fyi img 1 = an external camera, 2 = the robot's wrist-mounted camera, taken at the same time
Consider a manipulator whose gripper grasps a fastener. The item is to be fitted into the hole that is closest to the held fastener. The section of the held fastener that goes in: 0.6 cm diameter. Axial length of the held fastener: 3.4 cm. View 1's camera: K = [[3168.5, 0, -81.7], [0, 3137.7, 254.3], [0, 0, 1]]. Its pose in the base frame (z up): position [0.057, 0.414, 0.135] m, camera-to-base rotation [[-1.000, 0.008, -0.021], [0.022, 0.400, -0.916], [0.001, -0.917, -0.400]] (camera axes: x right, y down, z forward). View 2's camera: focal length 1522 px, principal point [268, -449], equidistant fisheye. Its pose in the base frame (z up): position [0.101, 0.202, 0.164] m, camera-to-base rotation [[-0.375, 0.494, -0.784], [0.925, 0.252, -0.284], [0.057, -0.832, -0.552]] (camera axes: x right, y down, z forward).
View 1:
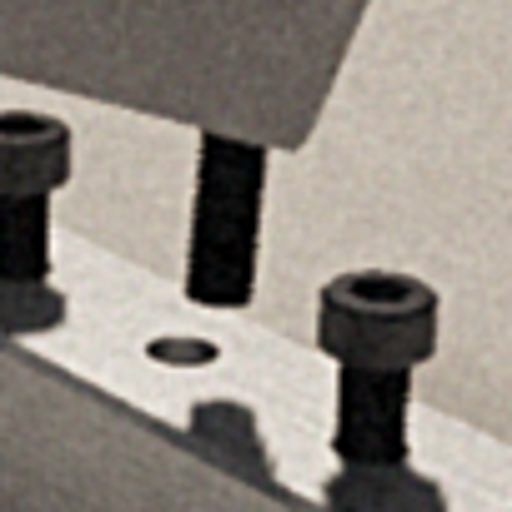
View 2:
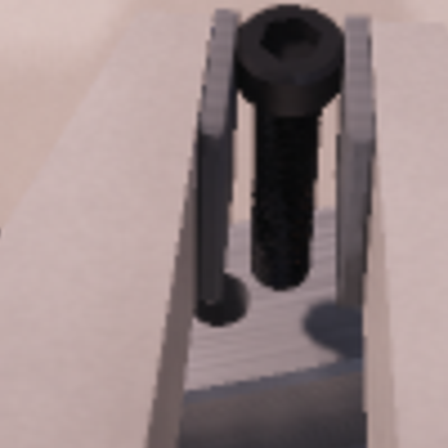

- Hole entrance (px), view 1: [182, 351]
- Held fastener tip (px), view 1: [217, 298]
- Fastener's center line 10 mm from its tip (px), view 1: [230, 182]
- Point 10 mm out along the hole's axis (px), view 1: [186, 242]
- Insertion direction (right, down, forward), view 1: [0.00, 0.92, 0.40]
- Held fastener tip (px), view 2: [280, 268]
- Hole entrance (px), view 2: [218, 299]
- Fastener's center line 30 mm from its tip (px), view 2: [289, 70]
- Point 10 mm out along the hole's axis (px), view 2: [221, 251]
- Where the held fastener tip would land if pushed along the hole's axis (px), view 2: [276, 302]
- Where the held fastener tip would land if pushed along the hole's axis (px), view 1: [214, 379]
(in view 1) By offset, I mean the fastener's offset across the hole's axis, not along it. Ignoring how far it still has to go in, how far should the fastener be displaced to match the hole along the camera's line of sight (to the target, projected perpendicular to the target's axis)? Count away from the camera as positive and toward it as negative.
+5.2 mm
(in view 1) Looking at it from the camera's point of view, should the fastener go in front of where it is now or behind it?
behind
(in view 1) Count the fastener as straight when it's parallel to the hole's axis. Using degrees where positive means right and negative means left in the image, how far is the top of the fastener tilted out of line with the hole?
3°
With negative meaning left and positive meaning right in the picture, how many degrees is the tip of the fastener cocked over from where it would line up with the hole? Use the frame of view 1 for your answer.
-3°
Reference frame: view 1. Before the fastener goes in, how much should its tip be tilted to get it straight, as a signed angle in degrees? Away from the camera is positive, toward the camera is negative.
+4°
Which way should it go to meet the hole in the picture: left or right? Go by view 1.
Left
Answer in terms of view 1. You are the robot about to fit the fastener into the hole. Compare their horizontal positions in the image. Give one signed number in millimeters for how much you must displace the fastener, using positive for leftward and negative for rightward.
+2.7 mm
